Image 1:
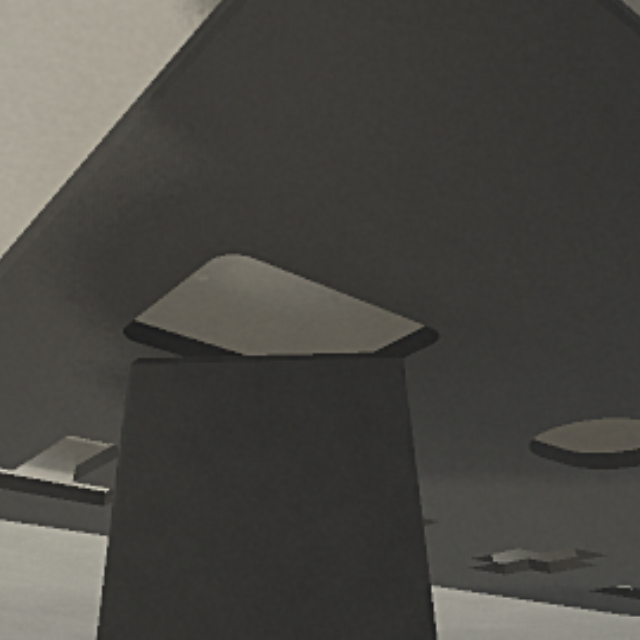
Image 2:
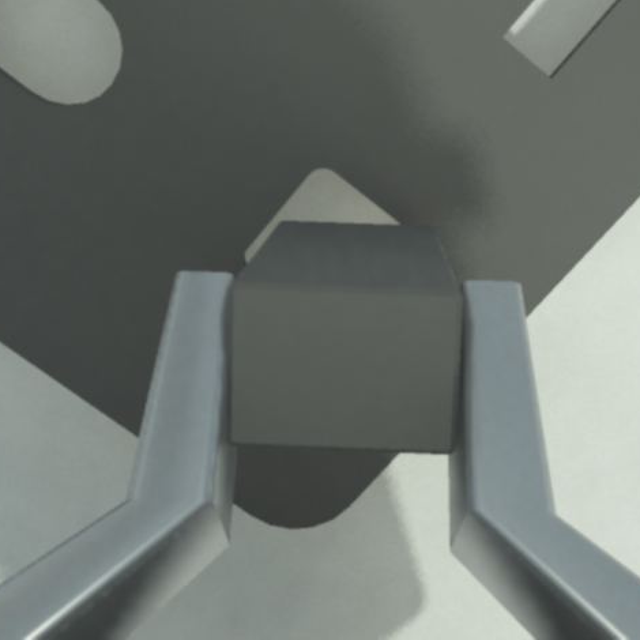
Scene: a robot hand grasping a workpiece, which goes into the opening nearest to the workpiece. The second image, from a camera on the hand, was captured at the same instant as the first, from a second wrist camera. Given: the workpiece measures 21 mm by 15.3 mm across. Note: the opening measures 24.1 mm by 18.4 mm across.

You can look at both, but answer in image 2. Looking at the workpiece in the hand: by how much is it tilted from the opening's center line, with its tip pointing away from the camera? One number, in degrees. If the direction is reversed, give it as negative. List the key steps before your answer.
If it were straight, the workpiece would be seen about 21° from end-on
It's seen about 10° from end-on
Its tail end leans 21 - 10 = 11° closer to the camera, so its tip points farther from the camera
Answer: 11
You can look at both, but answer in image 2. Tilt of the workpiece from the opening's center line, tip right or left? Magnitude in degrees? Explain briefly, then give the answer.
Tip at (355, 279)
30 mm back along its center line: (348, 328)
If it were straight, that would be at (353, 378)
The difference has a component of 6.5 px left
At about 9.4 px/mm, that's 6.5 / 9.4 = 0.7 mm
Its tail end leans asin(0.7 / 30) = 1° that way, so its tip points right
Answer: Right, 1°
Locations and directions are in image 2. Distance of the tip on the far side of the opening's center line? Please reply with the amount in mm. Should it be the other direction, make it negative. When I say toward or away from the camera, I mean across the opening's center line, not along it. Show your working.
Image 2: tip at (355, 279), opening at (347, 266)
Image 1: tip at (268, 374), opening at (282, 335)
Let g be the gap along the axis, d the offset away from image 2's camera, and s the offset to the right in image 2
s ≈ 1.1 mm
In image 2 it looks 1.7 mm out along the axis: 0.34 g + 0.94 d - 0.01 s = 1.7
In image 1 it looks 3.0 mm out along the axis: 0.91 g - 0.41 d + 0.01 s = 3.0
Solving: g = 3.5 mm, d = 0.5 mm
Answer: 0.5
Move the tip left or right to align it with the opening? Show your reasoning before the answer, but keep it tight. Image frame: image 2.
Tip at (355, 279), opening at (347, 266)
Gap along the axis ≈ 3.5 mm
Pushed straight in, it lands at (355, 270)
Its miss has a component of 7.9 px right
Scale that way ≈ 7.3 px/mm
Offset = 7.9 / 7.3 = 1.1 mm
Answer: Left
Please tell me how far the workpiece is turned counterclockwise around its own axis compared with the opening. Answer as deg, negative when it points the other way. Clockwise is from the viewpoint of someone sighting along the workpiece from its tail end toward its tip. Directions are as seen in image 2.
37
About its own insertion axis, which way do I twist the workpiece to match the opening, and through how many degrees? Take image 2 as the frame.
Clockwise, through 37 degrees.
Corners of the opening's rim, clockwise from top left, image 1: (113, 335), (226, 247), (450, 335), (321, 397)
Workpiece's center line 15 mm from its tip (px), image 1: (269, 604)
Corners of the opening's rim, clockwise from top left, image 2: (320, 161), (458, 269), (372, 364), (236, 262)
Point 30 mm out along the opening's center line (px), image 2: (344, 359)
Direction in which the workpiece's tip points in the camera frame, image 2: [0.02, -0.13, 0.99]
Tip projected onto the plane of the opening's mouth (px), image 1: (269, 333)
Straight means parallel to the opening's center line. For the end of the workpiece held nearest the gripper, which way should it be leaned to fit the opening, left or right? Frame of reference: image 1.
left
